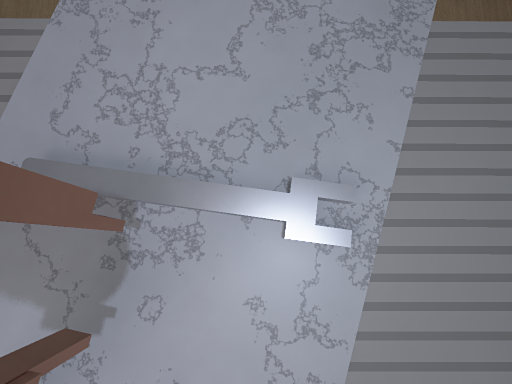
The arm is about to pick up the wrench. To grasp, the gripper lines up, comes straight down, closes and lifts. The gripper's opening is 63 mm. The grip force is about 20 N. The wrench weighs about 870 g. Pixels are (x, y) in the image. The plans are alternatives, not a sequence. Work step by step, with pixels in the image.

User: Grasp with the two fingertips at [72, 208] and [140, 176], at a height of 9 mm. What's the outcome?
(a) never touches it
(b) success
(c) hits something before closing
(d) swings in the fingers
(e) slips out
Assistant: Way in: a finger hits the wrench at [147, 179].
Answer: c

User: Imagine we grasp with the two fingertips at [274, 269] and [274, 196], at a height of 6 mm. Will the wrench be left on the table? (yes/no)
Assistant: Way in: a finger hits the wrench at [282, 193].
Answer: yes

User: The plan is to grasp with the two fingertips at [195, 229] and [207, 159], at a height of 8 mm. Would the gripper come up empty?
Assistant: Way in: clear.
The fingers overlap it by 6 mm from their tips.
Width at the pads: 23 mm
Once gripped, the pads press on it head-on.
Weight: about 870 g
Center of mass: [202, 196], 1 mm horizontally from the middle of where it's gripped
The pads can hold that.
Answer: No

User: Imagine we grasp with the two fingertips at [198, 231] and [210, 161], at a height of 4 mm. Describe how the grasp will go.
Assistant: Way in: clear.
The fingers overlap it by 10 mm from their tips.
Width at the pads: 23 mm
Once gripped, the pads press on it head-on.
Weight: about 870 g
Center of mass: [202, 196], 2 mm horizontally from the middle of where it's gripped
The pads can hold that.
Answer: It's held firmly, and lifts cleanly.

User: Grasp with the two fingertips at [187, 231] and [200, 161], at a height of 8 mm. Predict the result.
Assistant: Way in: clear.
The fingers overlap it by 7 mm from their tips.
Width at the pads: 23 mm
Once gripped, the pads press on it head-on.
Weight: about 870 g
Center of mass: [202, 196], 7 mm horizontally from the middle of where it's gripped
The pads can hold that.
Answer: It's held firmly, and lifts cleanly.

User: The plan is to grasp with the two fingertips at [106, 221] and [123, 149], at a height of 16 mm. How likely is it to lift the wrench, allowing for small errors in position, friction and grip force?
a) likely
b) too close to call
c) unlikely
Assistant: Way in: clear.
Between the pads: nothing. They close 2 mm short of it.
Answer: c

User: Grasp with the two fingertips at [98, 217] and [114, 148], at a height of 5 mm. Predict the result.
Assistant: Way in: clear.
The fingers overlap it by 9 mm from their tips.
Width at the pads: 23 mm
Once gripped, the pads press on it head-on.
Weight: about 870 g
Center of mass: [202, 196], 86 mm horizontally from the middle of where it's gripped
That's more twist than the pads can resist.
Answer: It swings in the fingers, since they grip too far from its center of mass.
